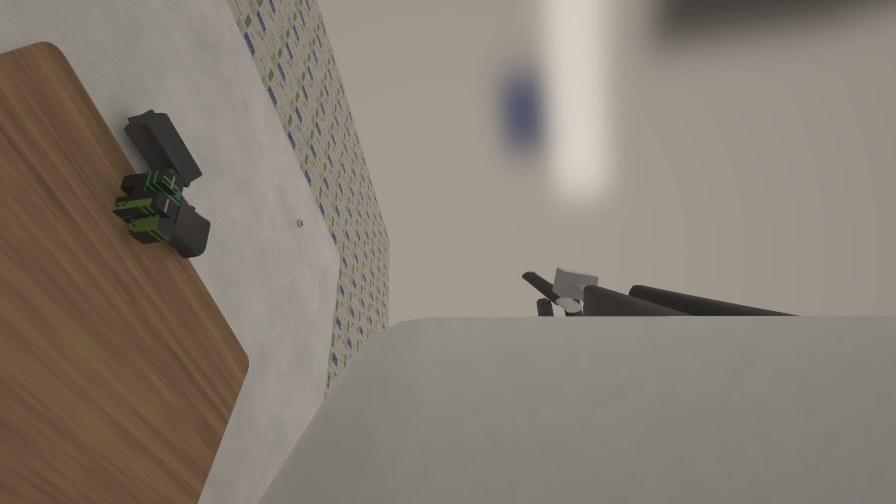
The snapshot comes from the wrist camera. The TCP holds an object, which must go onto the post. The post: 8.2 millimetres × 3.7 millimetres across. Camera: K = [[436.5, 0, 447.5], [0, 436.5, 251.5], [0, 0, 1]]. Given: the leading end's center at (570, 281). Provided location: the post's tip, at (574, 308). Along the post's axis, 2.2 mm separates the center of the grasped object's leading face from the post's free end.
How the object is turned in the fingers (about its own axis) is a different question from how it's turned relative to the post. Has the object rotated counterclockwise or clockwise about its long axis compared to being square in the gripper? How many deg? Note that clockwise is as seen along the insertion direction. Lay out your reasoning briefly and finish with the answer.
Across its leading end, its midline runs from (568, 293) to (573, 269)
Square in the fingers, that would run from (570, 293) to (571, 269)
So it's rolled about 10° clockwise
Answer: 10 deg clockwise

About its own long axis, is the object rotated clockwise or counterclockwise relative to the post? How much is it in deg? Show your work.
Across its leading end, its midline runs from (568, 293) to (573, 269)
Matched to the post, that would run from (572, 293) to (569, 269)
So it's rolled about 20° clockwise
Answer: 20 deg clockwise

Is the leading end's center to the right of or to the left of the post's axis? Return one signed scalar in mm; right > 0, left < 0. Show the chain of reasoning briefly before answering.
Leading end at (570, 281), post at (574, 308)
Gap along the axis ≈ 2.2 mm
Pushed straight on, it lands at (569, 281)
Its miss has a component of 5.5 px left
Scale that way ≈ 2.09 px/mm
Offset = 5.5 / 2.09 = 2.6 mm
Answer: -2.6

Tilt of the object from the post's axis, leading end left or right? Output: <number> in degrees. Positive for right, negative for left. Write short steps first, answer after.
Leading end at (570, 281)
10 mm back along its center line: (577, 286)
If it were straight, that would be at (577, 285)
The difference has a component of 0.5 px right
At about 2.22 px/mm, that's 0.5 / 2.22 = 0.2 mm
Its rear end leans asin(0.2 / 10) = 1° that way, so its leading end points left
Answer: -1

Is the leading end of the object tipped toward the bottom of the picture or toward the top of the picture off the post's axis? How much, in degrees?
2 deg up

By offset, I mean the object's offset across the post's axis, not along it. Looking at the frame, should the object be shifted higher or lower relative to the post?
Lower
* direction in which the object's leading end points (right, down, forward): [-0.03, -0.12, 0.99]
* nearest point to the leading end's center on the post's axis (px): (575, 309)
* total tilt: 3 deg
